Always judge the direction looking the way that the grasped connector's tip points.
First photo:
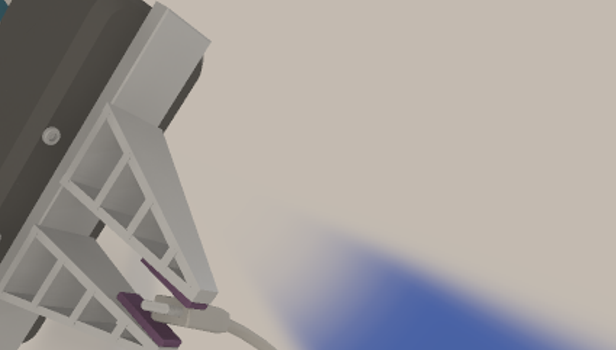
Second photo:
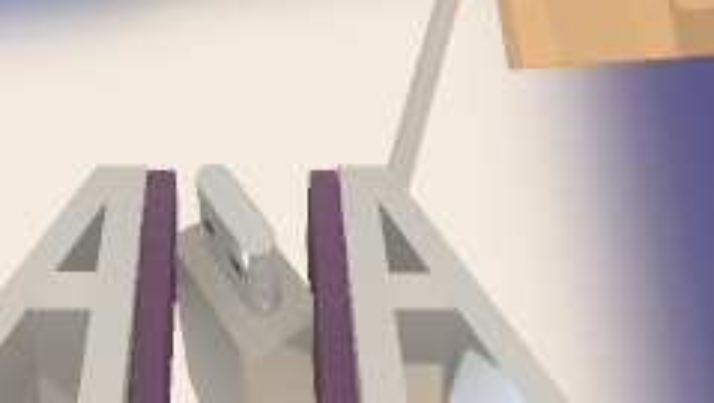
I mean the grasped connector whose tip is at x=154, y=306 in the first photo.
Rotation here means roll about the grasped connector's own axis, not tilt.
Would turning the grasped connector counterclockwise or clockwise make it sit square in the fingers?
counterclockwise
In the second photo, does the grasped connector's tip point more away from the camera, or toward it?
toward
